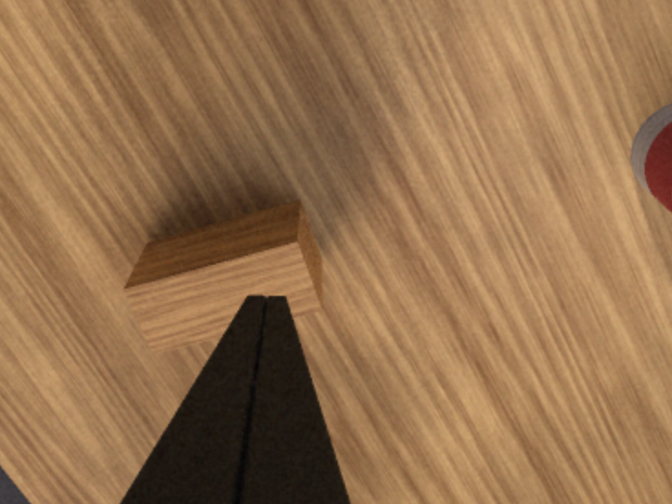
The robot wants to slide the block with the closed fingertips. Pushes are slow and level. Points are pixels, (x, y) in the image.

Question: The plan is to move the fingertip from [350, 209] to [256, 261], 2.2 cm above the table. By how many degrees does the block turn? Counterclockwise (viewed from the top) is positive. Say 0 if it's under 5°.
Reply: 0

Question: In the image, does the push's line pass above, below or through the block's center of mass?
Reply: Through it

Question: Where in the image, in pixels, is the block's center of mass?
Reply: [229, 274]

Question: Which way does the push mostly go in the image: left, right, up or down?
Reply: left
